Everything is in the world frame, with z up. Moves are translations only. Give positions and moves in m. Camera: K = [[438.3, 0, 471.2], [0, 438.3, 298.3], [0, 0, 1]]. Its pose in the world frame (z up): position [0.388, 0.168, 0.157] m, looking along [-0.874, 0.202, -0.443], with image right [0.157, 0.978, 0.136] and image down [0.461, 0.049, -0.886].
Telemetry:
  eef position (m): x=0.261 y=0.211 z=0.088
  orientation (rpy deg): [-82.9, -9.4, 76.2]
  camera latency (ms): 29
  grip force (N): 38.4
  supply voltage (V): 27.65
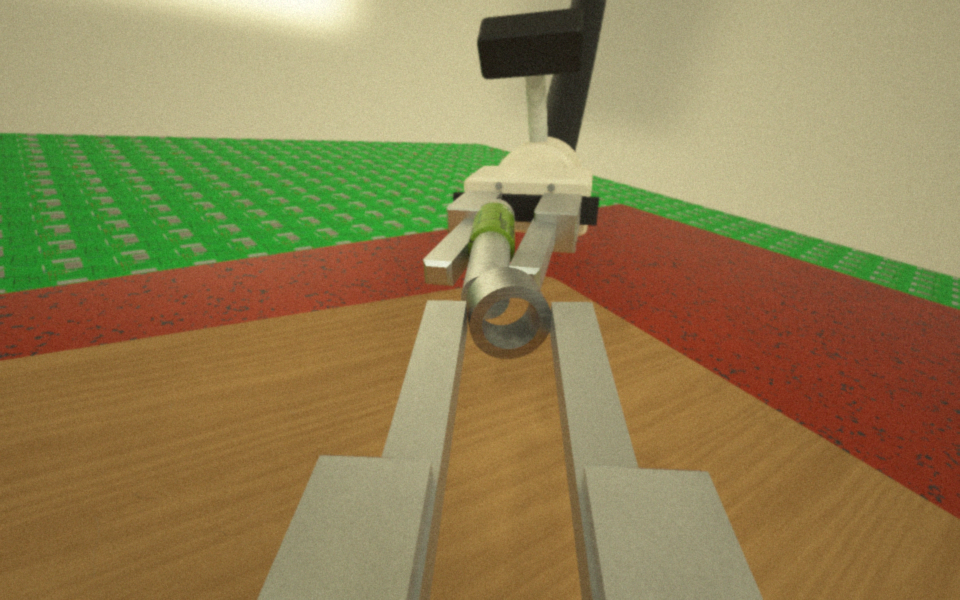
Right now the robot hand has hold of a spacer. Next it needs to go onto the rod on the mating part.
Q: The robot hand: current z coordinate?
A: 0.088
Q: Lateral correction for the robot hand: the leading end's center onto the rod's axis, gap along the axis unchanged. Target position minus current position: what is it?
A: x=-0.002 y=-0.006 z=-0.002
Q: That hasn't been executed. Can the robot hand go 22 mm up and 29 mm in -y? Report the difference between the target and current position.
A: x=0.000 y=-0.029 z=0.022
